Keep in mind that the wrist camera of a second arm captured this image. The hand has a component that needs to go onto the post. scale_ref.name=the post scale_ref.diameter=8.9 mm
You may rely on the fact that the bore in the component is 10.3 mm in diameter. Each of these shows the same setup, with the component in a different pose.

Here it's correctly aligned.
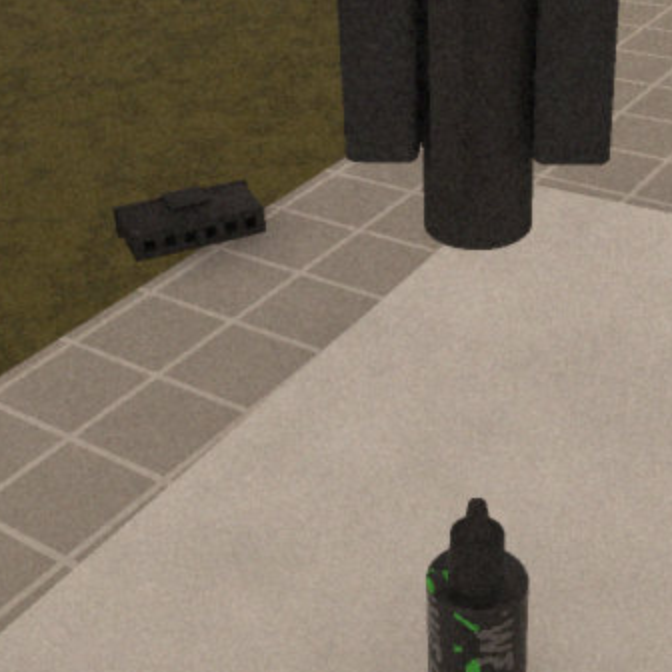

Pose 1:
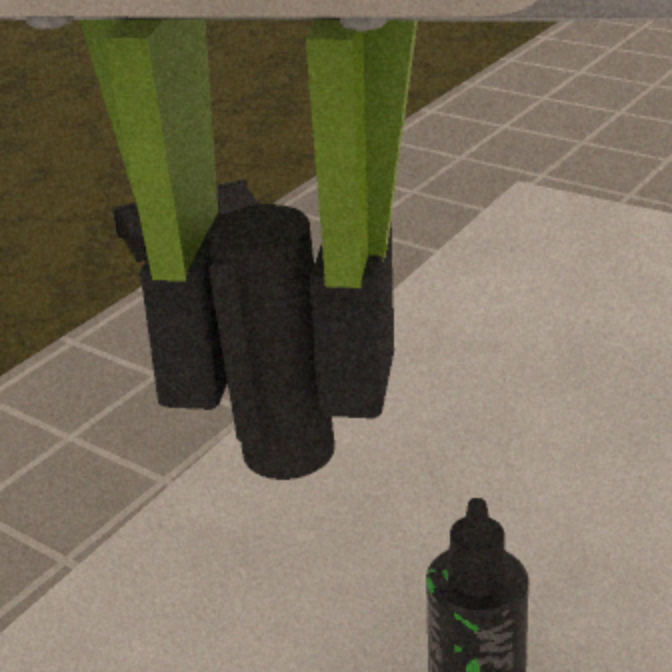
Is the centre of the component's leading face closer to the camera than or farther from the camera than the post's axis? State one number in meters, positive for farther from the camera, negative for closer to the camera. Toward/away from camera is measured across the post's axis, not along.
0.0046
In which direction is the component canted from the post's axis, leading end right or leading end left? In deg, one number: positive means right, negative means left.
2
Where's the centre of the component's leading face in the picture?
[289, 451]

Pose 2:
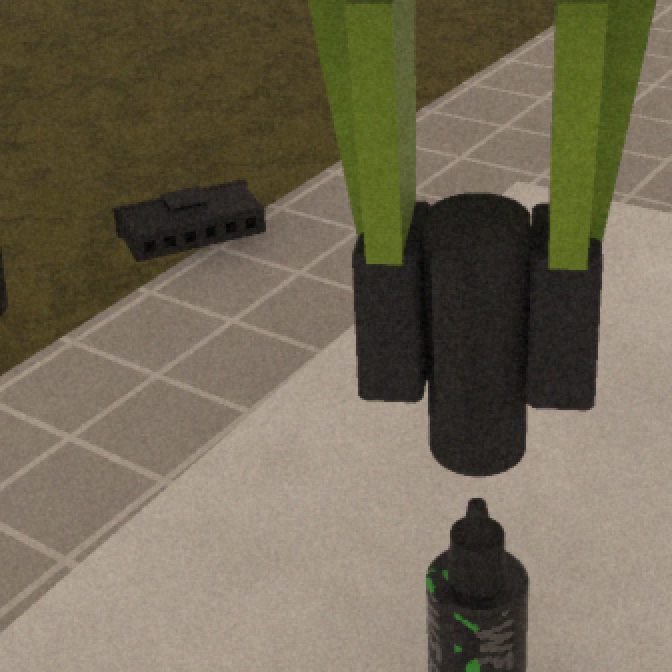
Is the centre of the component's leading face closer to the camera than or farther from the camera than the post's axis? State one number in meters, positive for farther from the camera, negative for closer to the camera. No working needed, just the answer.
0.0005
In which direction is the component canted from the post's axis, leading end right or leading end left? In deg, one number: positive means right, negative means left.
0
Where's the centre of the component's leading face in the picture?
[477, 445]

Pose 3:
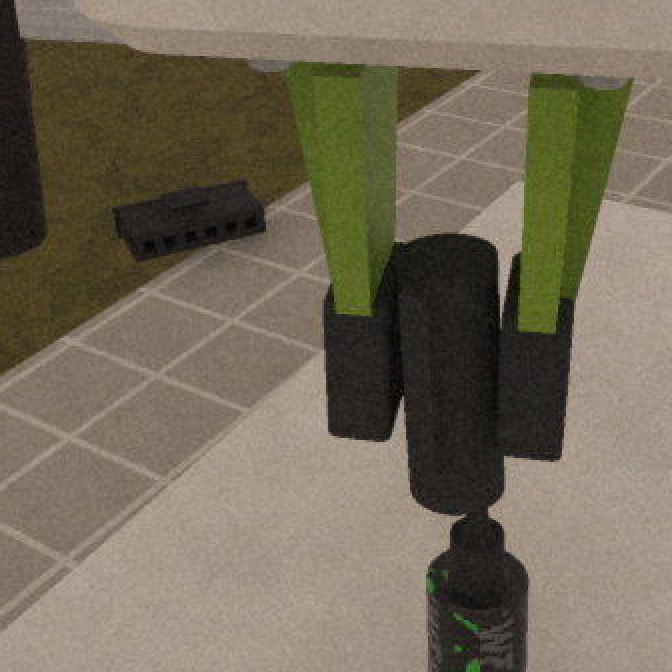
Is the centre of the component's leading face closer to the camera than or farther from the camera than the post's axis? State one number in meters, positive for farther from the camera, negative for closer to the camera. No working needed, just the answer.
-0.0008
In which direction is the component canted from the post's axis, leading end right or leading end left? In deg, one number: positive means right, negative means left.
2
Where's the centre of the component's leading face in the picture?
[457, 487]

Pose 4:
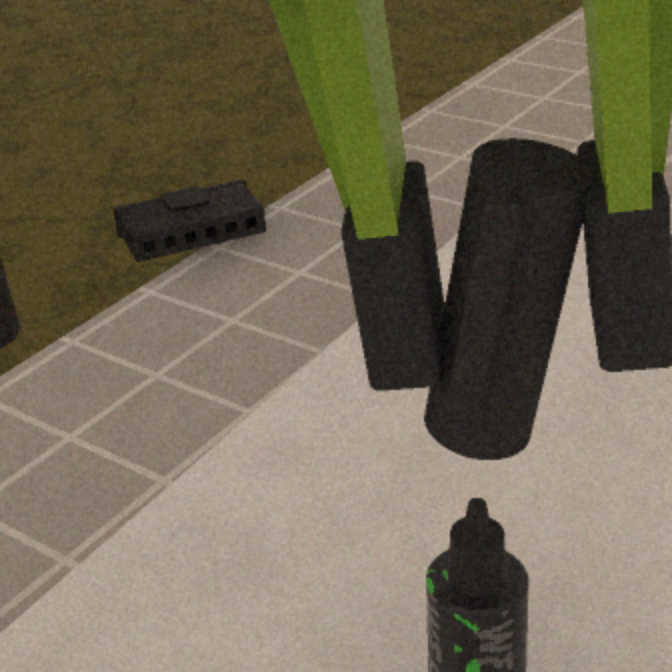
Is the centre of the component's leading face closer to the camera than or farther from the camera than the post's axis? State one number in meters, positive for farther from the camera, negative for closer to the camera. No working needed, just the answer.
-0.0131
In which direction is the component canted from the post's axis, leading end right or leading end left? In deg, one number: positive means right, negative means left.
-10
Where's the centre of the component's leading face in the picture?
[476, 427]

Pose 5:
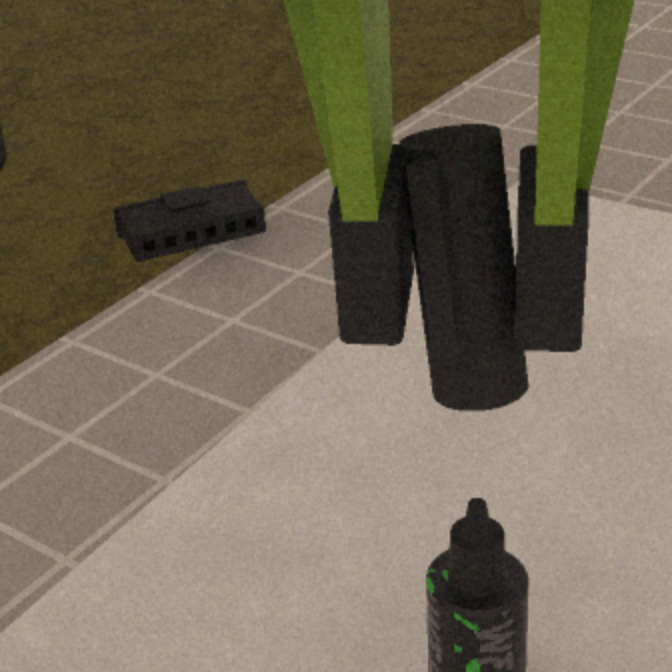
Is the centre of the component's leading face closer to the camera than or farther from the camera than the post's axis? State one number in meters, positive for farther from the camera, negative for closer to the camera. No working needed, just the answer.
0.0047
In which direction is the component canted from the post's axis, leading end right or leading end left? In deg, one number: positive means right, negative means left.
7
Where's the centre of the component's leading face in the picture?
[480, 391]

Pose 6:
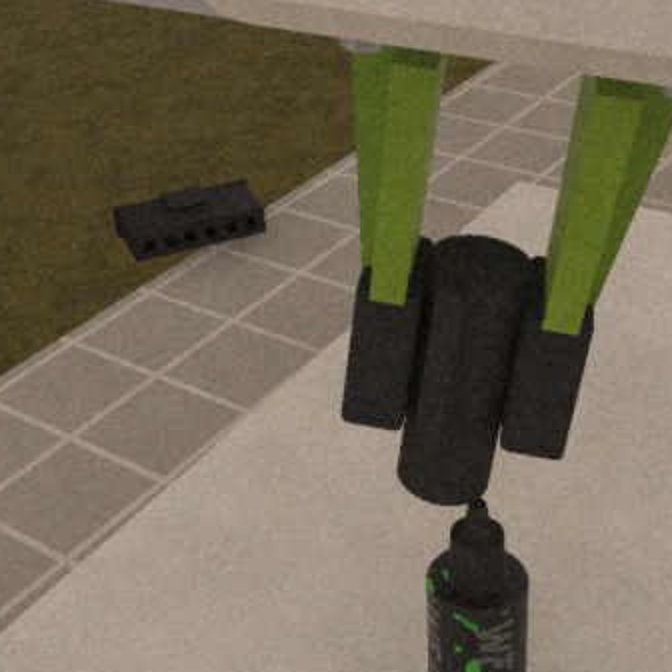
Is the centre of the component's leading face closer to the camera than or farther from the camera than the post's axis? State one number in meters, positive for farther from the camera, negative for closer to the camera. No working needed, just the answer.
0.0037
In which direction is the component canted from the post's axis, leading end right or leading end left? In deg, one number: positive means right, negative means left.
-9
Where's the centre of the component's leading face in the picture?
[442, 476]
